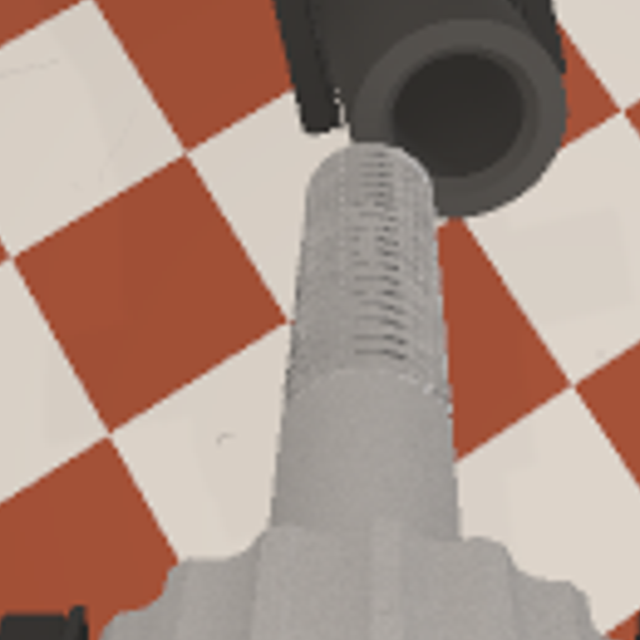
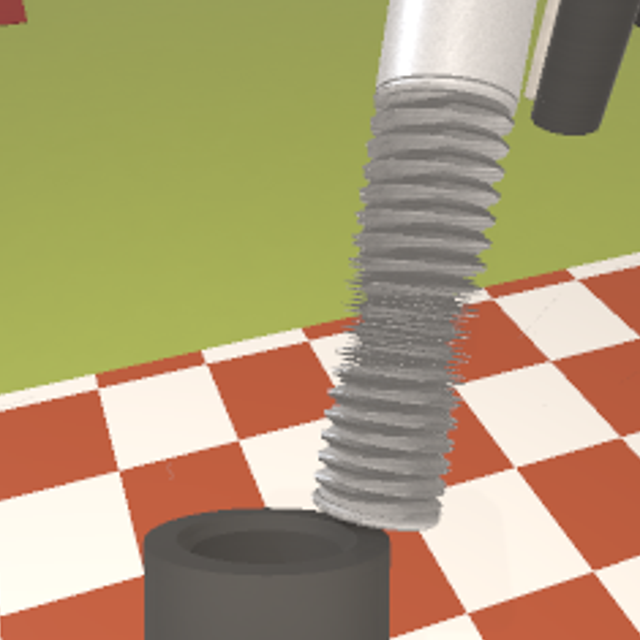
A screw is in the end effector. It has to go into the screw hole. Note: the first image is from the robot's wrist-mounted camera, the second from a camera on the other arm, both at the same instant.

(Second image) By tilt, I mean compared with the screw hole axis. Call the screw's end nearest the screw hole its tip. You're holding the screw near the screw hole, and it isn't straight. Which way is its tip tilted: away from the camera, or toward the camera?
away

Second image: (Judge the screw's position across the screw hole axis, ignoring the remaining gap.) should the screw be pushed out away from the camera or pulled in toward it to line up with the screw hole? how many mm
pulled in toward the camera, 7.6 mm

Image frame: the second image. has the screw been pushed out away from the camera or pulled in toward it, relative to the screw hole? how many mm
pushed out away from the camera, 7.6 mm

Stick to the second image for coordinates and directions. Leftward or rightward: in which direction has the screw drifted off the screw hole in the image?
Rightward

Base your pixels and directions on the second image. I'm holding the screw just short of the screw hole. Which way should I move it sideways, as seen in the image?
Left.

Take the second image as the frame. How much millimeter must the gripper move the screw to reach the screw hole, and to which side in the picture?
12.3 mm to the left

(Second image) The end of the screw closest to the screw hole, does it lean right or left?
It leans left.

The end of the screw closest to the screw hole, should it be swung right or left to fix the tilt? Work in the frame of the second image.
It should be swung right.

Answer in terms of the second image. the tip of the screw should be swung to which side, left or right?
right
